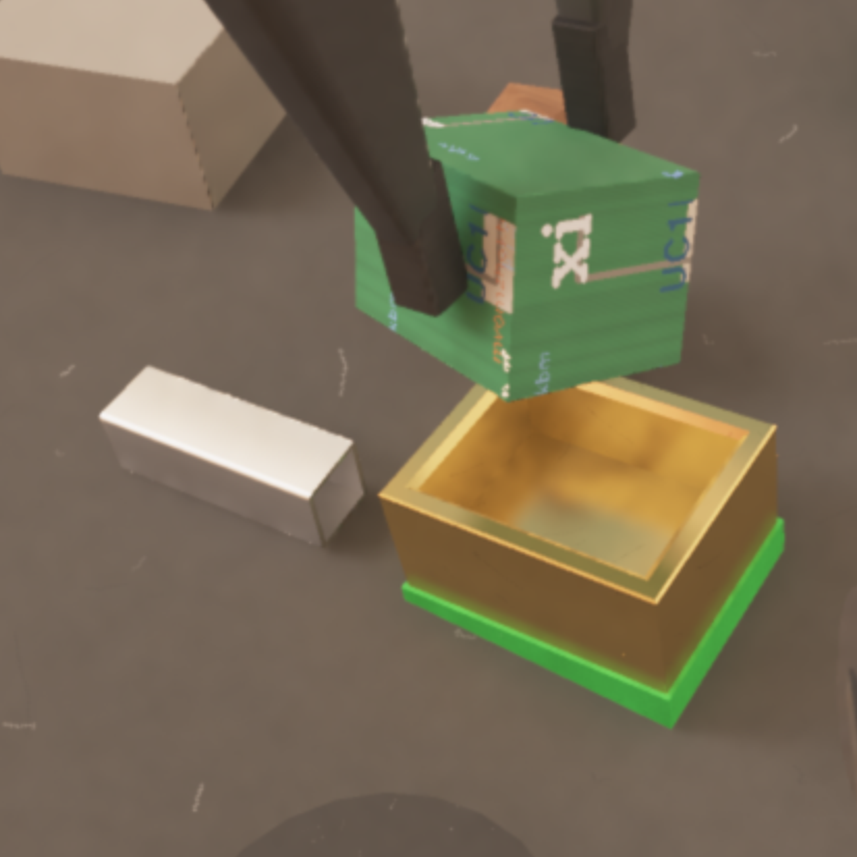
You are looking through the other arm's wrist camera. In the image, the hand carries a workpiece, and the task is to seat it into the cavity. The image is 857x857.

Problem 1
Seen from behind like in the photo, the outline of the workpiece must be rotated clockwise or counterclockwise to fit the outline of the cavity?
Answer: counterclockwise
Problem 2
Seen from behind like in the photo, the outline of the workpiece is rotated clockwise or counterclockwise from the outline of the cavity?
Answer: clockwise
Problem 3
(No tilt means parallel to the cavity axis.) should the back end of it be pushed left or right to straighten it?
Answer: left
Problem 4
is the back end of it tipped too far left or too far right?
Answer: right
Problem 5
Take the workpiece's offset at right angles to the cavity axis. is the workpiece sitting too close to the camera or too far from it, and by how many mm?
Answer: too far from the camera, 1 mm
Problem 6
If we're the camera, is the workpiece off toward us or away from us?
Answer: away from us
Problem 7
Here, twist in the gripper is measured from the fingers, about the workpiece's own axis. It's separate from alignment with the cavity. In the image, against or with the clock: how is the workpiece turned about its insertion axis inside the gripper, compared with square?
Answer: with the clock
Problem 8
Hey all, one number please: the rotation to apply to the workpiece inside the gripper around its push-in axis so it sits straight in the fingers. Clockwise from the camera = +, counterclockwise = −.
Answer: -20°
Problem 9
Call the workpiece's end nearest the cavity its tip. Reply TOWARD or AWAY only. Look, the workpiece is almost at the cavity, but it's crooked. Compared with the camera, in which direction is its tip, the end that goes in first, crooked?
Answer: TOWARD
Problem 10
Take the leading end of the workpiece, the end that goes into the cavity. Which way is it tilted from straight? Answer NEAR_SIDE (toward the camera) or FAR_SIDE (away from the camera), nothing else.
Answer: NEAR_SIDE
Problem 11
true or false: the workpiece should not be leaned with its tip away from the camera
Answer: false
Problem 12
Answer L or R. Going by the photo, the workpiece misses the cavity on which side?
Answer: L
